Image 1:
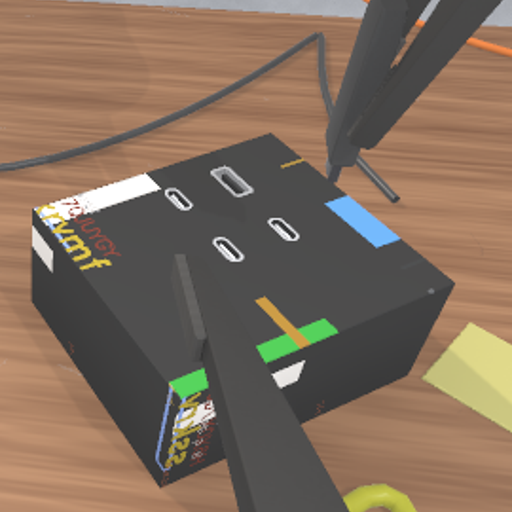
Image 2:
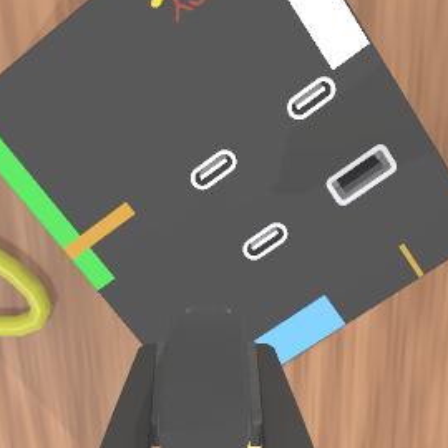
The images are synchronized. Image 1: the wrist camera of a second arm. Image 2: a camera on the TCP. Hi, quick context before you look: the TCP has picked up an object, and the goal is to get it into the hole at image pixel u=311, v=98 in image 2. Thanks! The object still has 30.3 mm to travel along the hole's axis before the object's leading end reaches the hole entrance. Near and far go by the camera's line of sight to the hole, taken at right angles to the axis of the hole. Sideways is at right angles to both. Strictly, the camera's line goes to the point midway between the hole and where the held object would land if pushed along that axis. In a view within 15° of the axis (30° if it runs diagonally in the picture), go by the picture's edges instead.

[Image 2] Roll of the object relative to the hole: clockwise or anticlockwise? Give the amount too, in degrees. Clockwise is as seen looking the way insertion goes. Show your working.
Across its tip, its midline runs from (186,312) to (230,312)
Matched to the hole, that would run from (191,323) to (226,300)
So it's rolled about 36° clockwise
=> 36° clockwise

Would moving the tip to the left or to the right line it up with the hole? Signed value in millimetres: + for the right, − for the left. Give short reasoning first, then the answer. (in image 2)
Tip at (208,312), hole at (311,98)
Gap along the axis ≈ 30.3 mm
Pushed straight in, it lands at (208,260)
Its miss has a component of 97.4 px to the left
Scale that way ≈ 4.69 px/mm
Offset = 97.4 / 4.69 = 20.8 mm
=> 20.8

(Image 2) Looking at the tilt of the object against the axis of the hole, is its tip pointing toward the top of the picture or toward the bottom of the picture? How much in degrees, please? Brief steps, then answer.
Tip at (208,312)
30 mm back along its center line: (205,386)
If it were straight, that would be at (208,385)
The difference has a component of 1.8 px toward the bottom of the picture
At about 5.77 px/mm, that's 1.8 / 5.77 = 0.3 mm
Its rear end leans asin(0.3 / 30) = 1° that way, so its tip points toward the top of the picture
=> 1° up

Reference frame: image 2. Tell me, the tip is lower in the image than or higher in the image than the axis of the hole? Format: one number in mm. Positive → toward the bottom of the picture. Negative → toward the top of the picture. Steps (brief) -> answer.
Tip at (208,312), hole at (311,98)
Gap along the axis ≈ 30.3 mm
Pushed straight in, it lands at (208,260)
Its miss has a component of 162.4 px toward the bottom of the picture
Scale that way ≈ 4.66 px/mm
Offset = 162.4 / 4.66 = 34.8 mm
=> 34.8
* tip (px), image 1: (331,173)
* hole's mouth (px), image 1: (178,199)
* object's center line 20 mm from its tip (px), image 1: (354,106)
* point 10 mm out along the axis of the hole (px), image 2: (317,105)
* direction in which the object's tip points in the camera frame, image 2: [0.03, -0.43, 0.90]
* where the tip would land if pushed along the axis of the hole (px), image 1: (302,260)
